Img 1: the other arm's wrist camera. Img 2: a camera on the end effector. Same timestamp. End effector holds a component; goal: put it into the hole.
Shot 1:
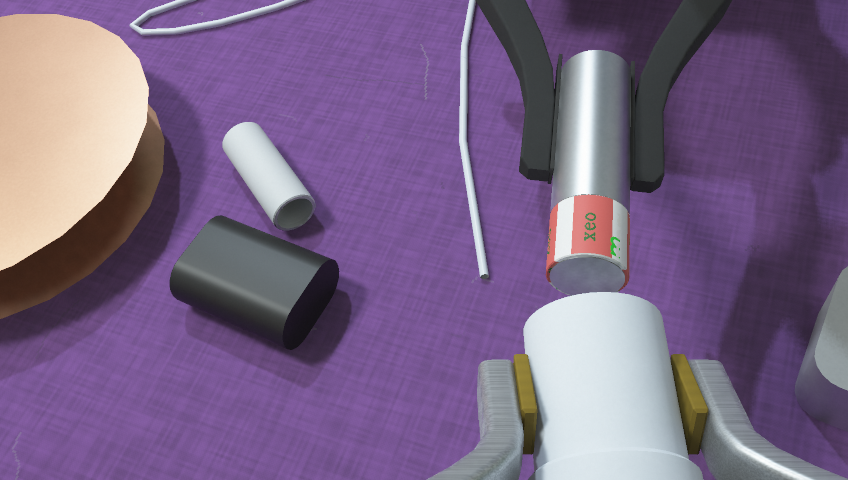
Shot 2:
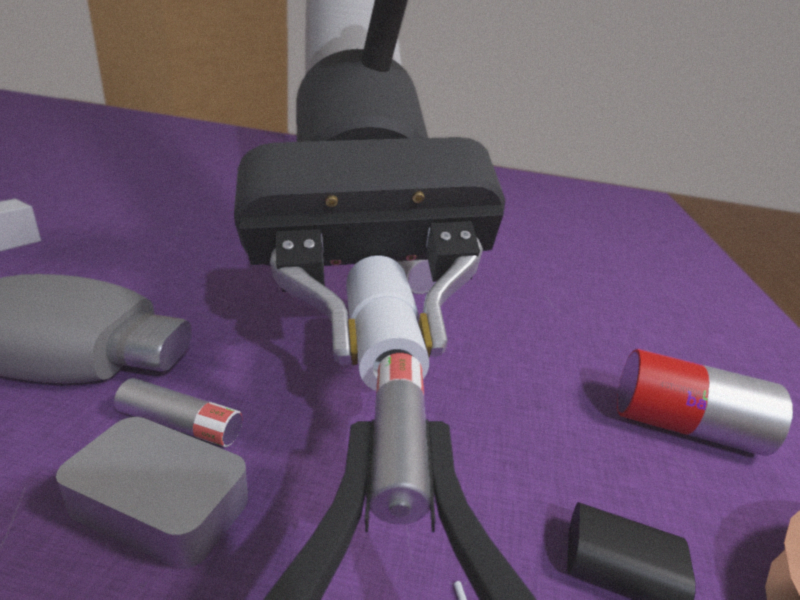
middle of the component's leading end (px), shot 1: [587, 278]
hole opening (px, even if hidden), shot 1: [592, 328]
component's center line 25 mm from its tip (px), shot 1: [591, 167]
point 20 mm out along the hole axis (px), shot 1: [579, 233]
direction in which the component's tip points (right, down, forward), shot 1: [-0.14, 0.81, -0.56]
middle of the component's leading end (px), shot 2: [399, 371]
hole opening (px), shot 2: [394, 366]
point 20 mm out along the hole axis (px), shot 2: [403, 407]
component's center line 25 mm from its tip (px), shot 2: [399, 427]
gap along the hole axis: 7.6 mm
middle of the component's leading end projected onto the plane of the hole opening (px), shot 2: [396, 356]
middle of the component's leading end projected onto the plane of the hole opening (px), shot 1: [592, 316]

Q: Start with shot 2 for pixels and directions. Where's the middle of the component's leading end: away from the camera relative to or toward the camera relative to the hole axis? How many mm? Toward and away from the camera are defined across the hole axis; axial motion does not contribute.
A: 3.9 mm toward

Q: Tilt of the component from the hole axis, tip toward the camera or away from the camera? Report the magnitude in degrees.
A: 2° away
